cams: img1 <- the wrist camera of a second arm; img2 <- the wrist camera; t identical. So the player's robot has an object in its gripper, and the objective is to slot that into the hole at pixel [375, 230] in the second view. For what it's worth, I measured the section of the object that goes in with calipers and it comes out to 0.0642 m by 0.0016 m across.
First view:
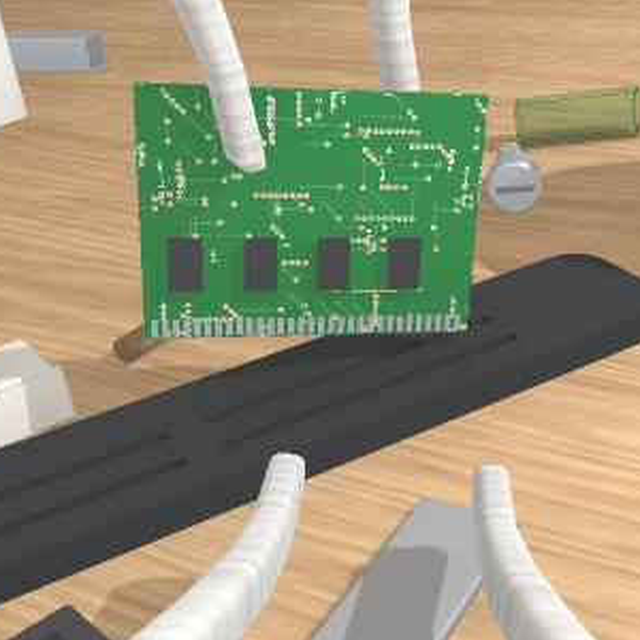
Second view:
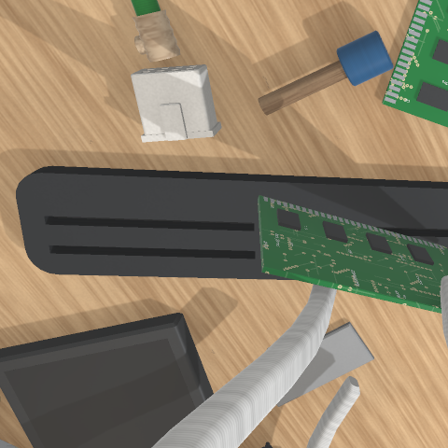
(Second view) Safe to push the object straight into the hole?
No. Swing the object's back end 10.3° left, pivoting on its leading end. Turn it 18.4° counterclockwise, as seen from its back end. Shift the object 6.2 mm right and 5.6 mm away from the camera. Then slide it straight in.

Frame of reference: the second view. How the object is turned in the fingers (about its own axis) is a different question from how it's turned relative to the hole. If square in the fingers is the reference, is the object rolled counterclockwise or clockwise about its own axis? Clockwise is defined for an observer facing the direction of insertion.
Clockwise
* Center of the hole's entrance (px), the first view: [355, 366]
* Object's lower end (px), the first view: [311, 333]
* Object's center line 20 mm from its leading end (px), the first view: [313, 238]
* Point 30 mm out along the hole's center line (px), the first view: [336, 229]
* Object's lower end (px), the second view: [356, 224]
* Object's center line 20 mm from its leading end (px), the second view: [368, 250]
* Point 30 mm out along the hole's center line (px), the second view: [377, 271]
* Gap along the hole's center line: 7.5 mm
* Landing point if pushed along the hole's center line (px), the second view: [357, 215]
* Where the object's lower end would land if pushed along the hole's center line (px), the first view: [316, 365]
